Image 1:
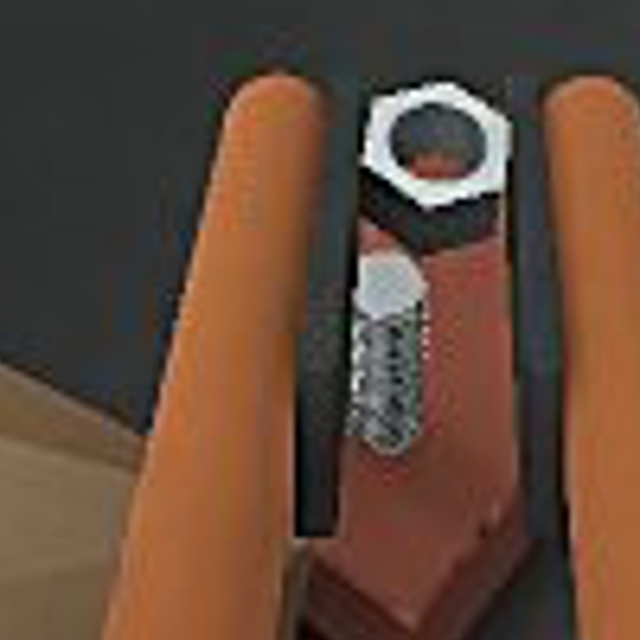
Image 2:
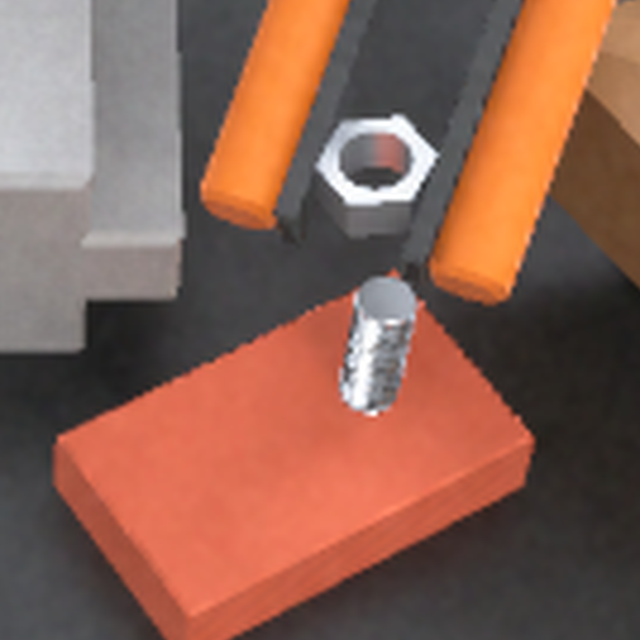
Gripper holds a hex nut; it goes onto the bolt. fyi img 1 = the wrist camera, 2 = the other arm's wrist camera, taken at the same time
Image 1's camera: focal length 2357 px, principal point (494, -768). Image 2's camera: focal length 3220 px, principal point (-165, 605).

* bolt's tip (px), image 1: (383, 283)
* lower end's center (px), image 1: (429, 195)
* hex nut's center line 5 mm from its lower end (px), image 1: (437, 143)
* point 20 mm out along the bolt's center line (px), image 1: (383, 86)
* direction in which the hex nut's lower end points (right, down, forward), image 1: [-0.12, 0.89, 0.44]
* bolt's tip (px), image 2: (386, 299)
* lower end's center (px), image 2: (375, 195)
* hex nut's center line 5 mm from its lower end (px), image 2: (376, 161)
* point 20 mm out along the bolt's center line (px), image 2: (412, 167)
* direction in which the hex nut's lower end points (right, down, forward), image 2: [0.14, 0.52, 0.84]
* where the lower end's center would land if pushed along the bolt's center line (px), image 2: (361, 272)
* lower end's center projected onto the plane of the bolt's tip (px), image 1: (428, 310)
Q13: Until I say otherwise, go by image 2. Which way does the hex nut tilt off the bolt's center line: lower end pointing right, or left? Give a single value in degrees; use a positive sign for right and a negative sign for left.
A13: 6
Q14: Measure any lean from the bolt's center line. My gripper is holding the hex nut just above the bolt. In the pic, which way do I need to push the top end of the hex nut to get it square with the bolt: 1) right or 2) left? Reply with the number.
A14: 1
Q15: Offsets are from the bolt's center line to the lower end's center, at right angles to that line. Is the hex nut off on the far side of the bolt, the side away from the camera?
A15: Yes
